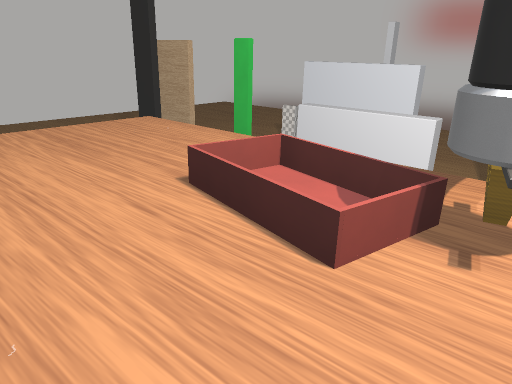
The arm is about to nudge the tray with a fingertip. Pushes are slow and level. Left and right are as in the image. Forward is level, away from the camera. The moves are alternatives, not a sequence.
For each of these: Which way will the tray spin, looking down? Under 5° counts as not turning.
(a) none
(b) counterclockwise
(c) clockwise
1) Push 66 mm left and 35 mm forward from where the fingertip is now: a
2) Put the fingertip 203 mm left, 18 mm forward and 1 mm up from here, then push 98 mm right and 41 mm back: b
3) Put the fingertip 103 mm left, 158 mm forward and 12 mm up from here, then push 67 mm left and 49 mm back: b
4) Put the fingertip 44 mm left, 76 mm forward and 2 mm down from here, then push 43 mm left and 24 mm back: c
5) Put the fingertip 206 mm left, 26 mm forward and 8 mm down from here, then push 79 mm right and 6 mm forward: b
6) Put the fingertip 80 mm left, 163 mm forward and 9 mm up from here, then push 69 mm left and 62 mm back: b
